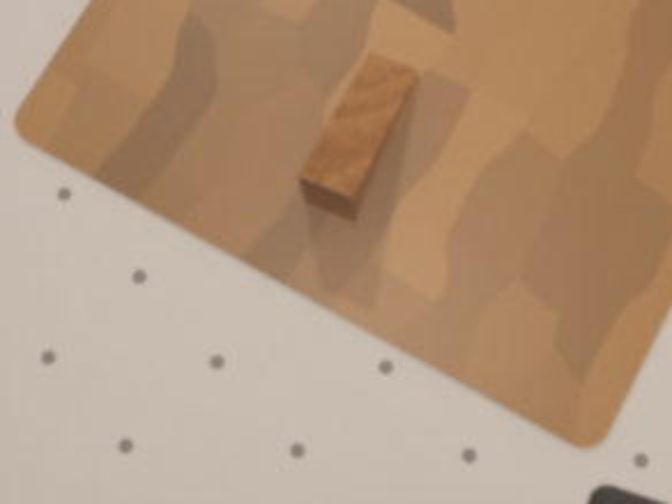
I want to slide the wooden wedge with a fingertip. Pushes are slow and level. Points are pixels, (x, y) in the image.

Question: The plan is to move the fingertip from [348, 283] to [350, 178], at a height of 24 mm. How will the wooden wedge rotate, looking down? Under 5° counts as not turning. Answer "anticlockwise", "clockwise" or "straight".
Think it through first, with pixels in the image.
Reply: In the image, it goes mostly up.
The center of mass is at [352, 148]. Projected to the push's height, it's at [351, 143].
The push's line passes through the center of mass.
Pushing up, through the center of mass, slides it with almost no turn.
Answer: straight
